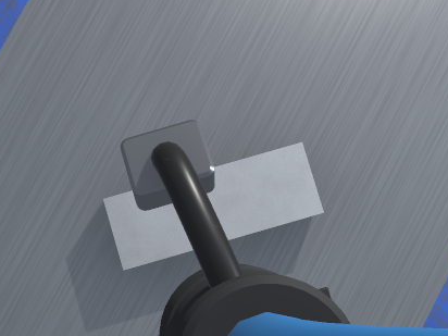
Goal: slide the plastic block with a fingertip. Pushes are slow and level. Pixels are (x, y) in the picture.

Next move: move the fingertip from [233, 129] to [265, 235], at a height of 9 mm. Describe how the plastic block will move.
It slides, and turns clockwise by about 45° (seen from above).
